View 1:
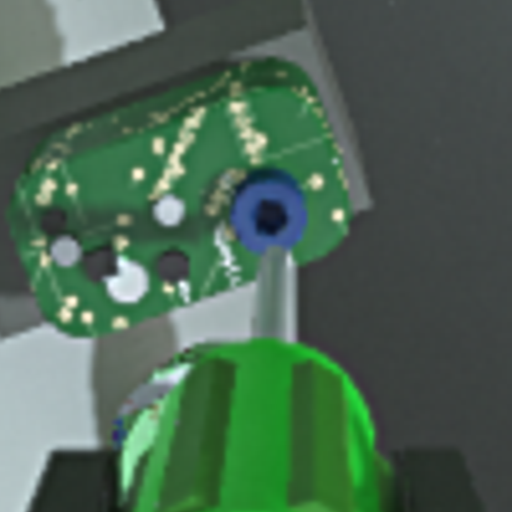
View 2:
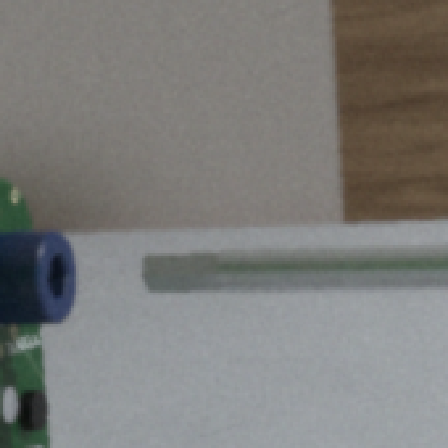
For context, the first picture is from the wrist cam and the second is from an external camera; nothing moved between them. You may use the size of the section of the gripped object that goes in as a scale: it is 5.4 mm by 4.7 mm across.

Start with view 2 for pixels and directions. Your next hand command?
Swing the gripped object's tail end 5 degrees away from the camera, pivoting on its tip. Shift the gripped object 3.2 mm toward the camera. Then push it straight in.
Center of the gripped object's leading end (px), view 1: (276,262)
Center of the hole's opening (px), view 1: (269,218)
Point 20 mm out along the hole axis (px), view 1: (270,265)
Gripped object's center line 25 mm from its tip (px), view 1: (273,312)
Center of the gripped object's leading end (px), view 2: (150,271)
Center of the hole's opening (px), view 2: (59,277)
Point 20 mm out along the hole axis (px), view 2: (215,272)
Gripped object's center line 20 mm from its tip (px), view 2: (301,269)
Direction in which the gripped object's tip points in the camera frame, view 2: [-0.97, 0.02, 0.24]
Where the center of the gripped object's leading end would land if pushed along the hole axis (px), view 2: (69,274)
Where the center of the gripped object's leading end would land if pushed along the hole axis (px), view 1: (276,238)
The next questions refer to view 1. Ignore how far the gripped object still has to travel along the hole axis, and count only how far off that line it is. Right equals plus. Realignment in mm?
-1.0 mm
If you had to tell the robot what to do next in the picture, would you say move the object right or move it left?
I'd say move it left.
